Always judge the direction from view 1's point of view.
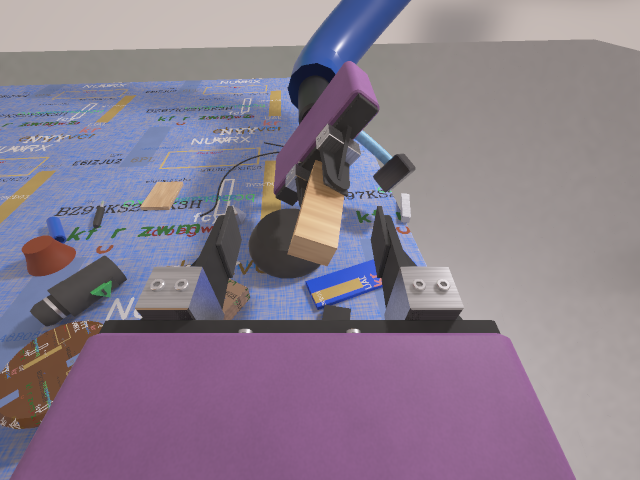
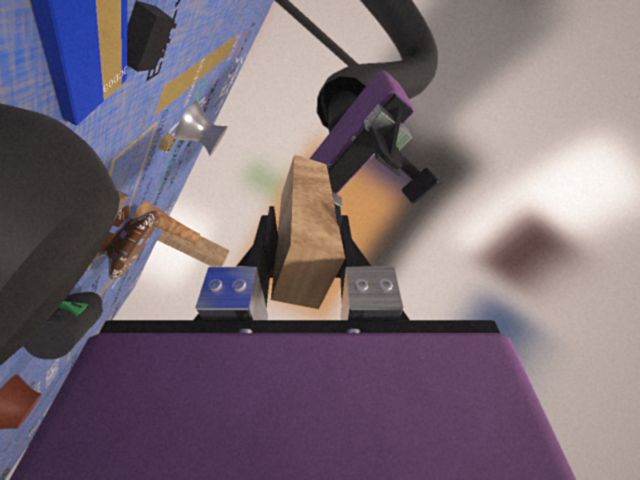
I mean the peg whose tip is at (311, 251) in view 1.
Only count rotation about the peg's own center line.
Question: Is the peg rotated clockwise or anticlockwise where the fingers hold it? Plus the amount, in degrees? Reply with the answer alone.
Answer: Anticlockwise, 19°

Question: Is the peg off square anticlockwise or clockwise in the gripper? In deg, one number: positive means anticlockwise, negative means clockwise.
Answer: 19

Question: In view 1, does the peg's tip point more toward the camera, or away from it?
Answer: Toward
